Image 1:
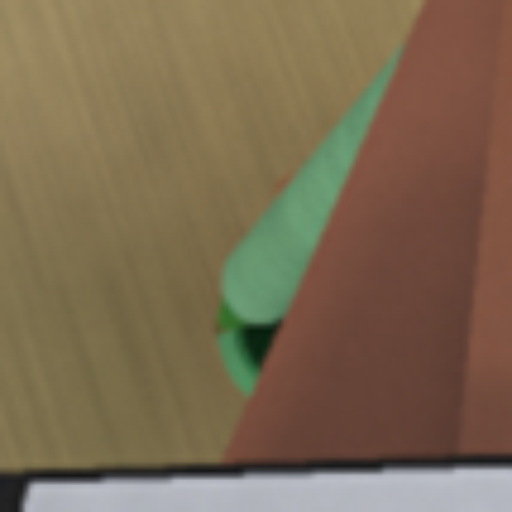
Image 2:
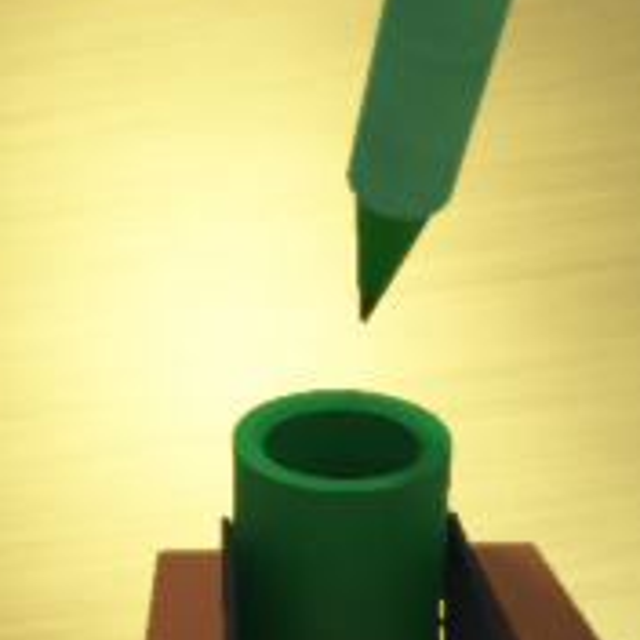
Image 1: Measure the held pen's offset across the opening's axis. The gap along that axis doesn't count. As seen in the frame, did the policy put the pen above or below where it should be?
Below

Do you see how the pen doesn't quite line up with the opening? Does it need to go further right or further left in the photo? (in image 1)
It needs to go further right.

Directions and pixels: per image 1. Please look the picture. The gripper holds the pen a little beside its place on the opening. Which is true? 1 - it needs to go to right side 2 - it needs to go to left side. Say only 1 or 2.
1

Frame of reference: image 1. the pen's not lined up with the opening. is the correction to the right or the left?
to the right

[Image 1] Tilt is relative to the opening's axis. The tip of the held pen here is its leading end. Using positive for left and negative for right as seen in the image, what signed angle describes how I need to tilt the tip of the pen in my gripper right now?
-22.9°

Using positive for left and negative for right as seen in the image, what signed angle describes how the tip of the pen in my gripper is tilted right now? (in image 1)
22.9°

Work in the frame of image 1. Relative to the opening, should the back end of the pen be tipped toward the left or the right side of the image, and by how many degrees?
Toward the left side, 22.9 degrees

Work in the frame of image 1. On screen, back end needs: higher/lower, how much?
Lower, 16.2°

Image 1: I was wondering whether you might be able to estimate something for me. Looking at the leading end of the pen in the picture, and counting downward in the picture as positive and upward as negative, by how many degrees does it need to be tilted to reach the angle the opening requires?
-16.2°
